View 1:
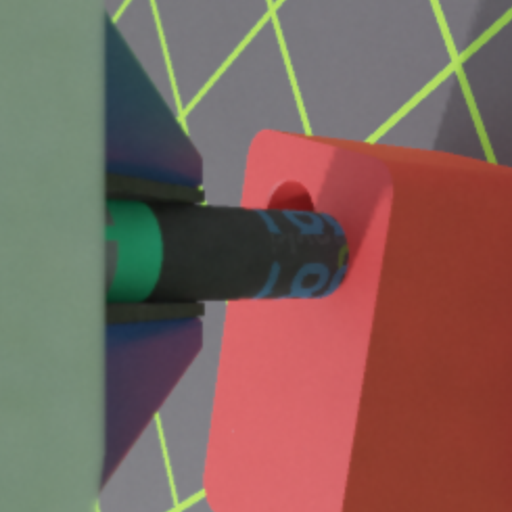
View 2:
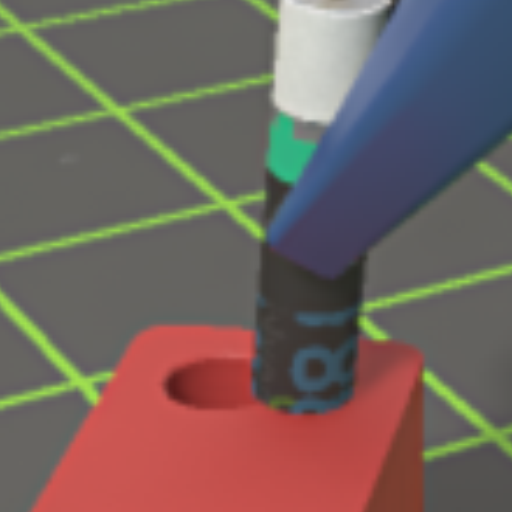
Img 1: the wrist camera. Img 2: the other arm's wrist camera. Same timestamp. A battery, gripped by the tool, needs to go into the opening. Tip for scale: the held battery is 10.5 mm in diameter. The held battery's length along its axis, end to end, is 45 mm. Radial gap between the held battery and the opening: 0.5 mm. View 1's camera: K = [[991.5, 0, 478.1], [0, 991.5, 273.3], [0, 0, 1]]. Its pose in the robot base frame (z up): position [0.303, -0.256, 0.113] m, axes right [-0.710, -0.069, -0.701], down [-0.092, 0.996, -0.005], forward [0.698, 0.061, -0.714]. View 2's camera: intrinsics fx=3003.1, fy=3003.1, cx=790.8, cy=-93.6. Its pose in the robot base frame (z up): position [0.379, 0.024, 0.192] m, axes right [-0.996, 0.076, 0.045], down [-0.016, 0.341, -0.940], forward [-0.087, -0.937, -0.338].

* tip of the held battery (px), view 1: (321, 255)
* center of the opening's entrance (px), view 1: (287, 224)
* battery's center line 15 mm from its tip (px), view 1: (218, 253)
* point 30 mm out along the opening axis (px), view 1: (51, 213)
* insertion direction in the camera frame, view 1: [0.70, 0.00, 0.71]
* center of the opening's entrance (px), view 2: (221, 380)
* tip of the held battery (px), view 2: (302, 391)
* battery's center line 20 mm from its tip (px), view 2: (317, 214)
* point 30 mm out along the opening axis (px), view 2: (216, 113)
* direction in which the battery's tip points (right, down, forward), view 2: [-0.13, 0.94, 0.33]
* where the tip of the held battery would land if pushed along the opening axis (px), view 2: (302, 396)
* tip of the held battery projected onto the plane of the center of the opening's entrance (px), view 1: (325, 255)
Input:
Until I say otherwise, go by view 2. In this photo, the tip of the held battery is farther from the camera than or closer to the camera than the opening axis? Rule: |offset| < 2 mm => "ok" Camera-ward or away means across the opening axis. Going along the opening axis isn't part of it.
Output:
closer
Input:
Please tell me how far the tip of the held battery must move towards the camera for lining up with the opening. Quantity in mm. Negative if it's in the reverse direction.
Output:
-4.0
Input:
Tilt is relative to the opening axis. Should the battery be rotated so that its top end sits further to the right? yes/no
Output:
no
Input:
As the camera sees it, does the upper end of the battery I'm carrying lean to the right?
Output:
Yes
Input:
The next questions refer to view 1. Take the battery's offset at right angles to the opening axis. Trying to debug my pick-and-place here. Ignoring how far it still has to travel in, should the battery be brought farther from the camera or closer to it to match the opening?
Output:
Farther
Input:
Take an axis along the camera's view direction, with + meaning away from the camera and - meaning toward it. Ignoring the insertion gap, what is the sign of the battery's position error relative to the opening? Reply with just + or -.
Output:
-
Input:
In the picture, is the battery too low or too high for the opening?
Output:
It's too low in the picture.
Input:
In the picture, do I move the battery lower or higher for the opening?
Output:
Move it higher in the picture.
